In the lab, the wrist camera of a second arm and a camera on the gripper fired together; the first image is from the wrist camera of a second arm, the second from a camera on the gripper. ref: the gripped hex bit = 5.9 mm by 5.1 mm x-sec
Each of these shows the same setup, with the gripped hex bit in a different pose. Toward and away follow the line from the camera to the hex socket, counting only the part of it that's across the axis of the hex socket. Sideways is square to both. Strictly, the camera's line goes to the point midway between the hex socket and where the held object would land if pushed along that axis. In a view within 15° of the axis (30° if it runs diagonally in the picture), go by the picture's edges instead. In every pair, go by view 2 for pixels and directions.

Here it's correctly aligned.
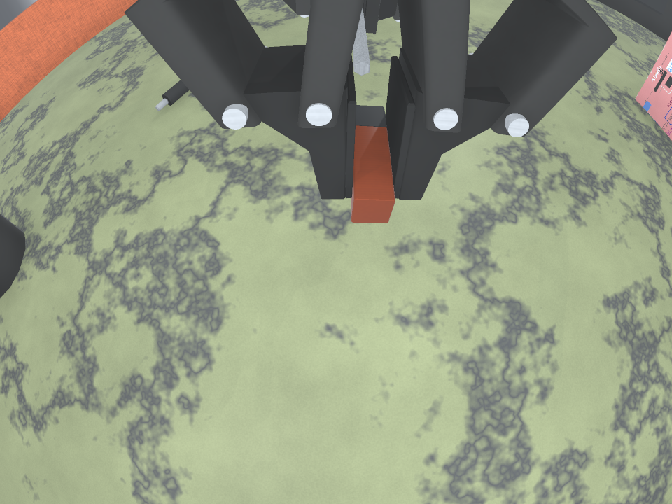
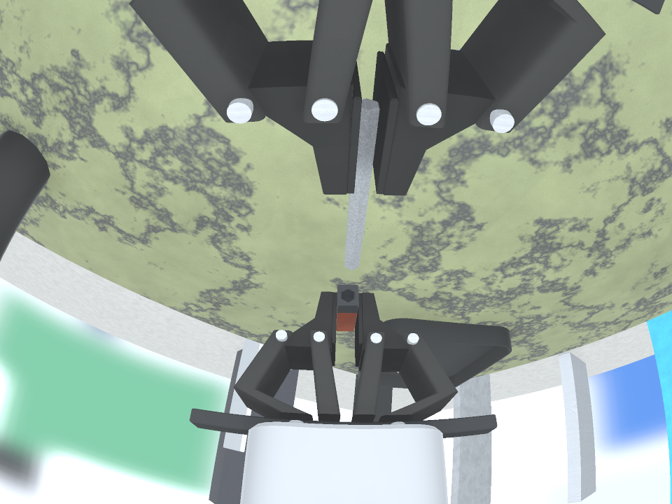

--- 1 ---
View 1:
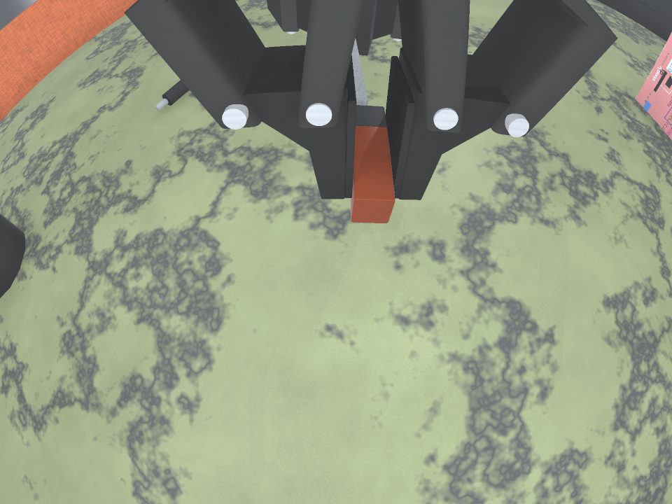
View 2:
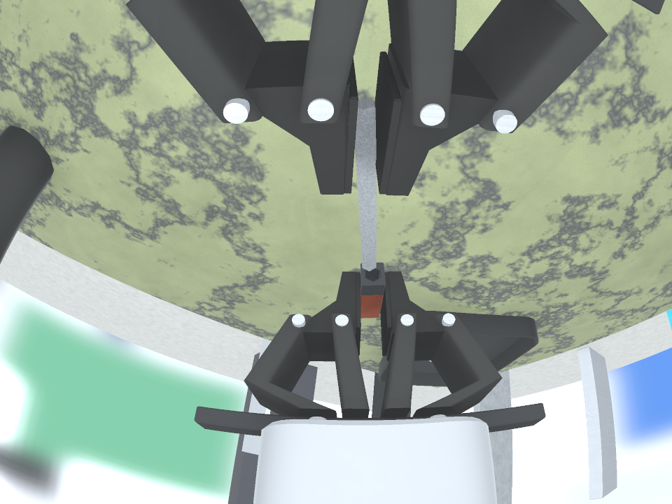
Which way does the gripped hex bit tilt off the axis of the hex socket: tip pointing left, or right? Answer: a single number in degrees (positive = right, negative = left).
3
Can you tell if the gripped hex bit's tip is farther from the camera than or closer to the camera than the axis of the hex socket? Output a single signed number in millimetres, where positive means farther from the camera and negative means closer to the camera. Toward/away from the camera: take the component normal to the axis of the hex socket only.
0.1
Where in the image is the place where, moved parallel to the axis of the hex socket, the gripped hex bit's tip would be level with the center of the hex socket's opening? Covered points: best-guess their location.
(368, 273)

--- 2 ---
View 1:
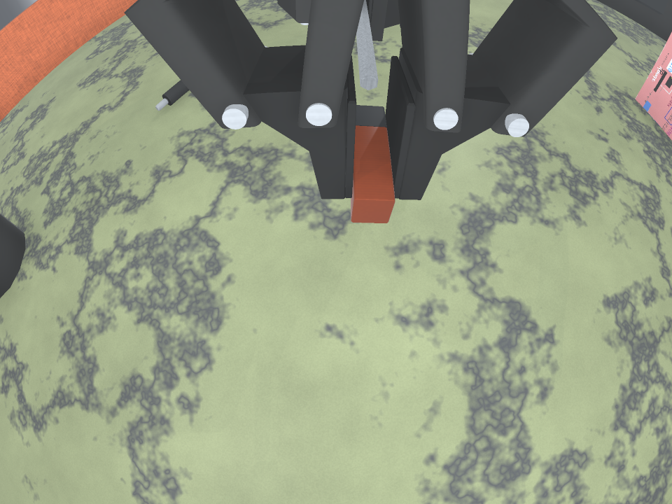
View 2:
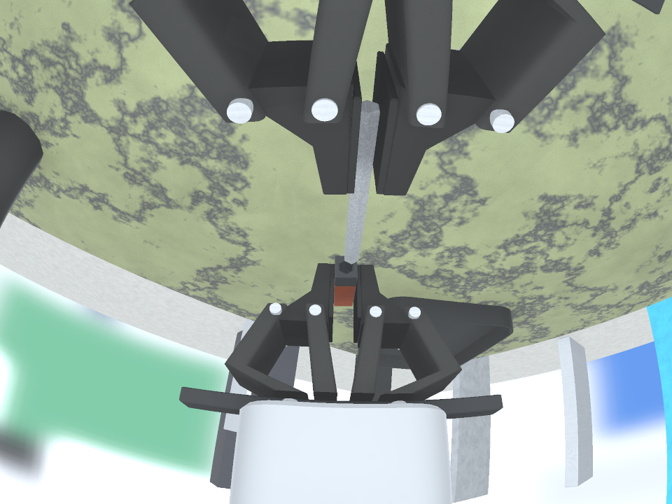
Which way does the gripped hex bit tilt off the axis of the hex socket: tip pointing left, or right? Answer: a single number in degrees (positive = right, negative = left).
0
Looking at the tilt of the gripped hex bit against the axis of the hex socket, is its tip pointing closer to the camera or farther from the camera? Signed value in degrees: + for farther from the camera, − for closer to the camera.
0
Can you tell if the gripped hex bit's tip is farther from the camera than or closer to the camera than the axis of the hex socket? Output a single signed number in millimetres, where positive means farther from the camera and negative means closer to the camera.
-3.0
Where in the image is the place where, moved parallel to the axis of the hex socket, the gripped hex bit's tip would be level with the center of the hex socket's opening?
(349, 273)

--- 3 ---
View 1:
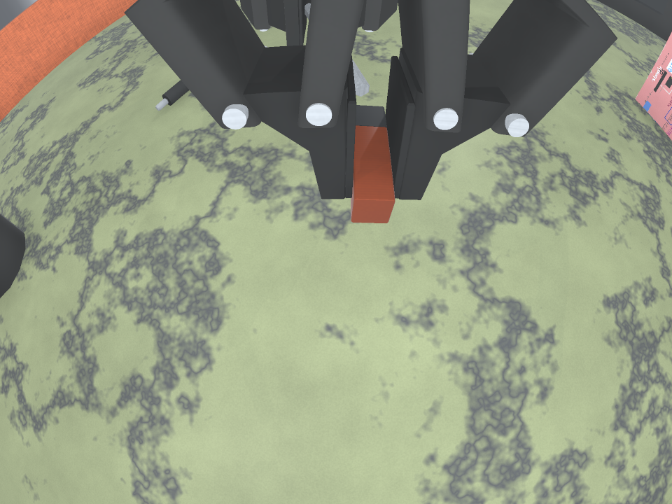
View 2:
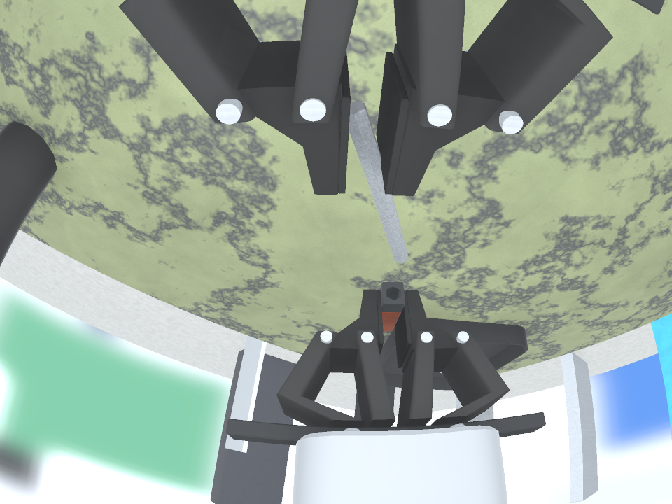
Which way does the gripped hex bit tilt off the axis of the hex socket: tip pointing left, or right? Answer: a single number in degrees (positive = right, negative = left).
17
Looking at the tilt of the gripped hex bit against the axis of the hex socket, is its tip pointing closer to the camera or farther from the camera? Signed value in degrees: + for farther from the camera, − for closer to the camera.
9
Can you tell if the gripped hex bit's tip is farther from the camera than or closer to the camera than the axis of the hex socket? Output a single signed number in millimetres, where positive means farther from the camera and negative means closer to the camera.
4.4
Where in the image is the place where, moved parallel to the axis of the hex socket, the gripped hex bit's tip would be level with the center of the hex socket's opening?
(393, 282)
